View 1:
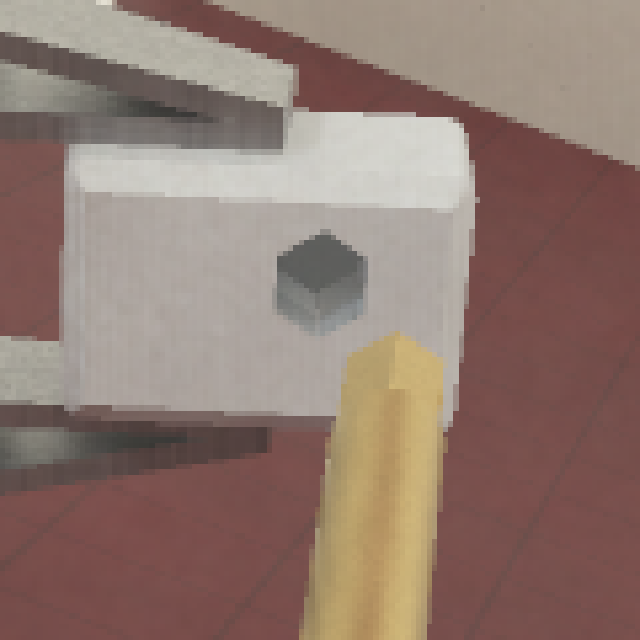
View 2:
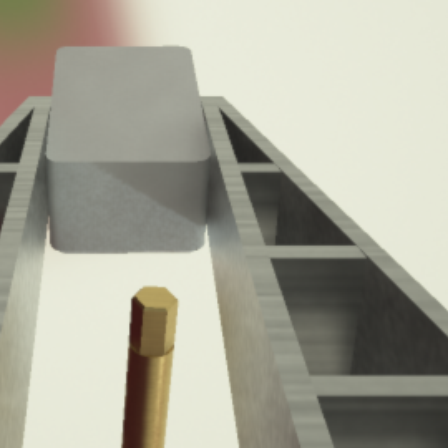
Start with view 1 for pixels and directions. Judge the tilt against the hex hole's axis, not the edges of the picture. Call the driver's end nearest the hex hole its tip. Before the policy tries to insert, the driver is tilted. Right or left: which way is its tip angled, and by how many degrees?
Right, 5 degrees
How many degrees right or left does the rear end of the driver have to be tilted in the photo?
5° right.
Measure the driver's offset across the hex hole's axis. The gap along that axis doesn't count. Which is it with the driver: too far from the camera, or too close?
Too close to the camera, 2.7 mm.
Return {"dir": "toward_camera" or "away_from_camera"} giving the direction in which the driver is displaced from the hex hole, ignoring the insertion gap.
{"dir": "toward_camera"}
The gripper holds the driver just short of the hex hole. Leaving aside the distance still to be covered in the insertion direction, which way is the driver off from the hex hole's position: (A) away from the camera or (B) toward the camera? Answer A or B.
B
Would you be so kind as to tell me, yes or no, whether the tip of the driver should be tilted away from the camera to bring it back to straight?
Yes
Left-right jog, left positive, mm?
5.1 mm
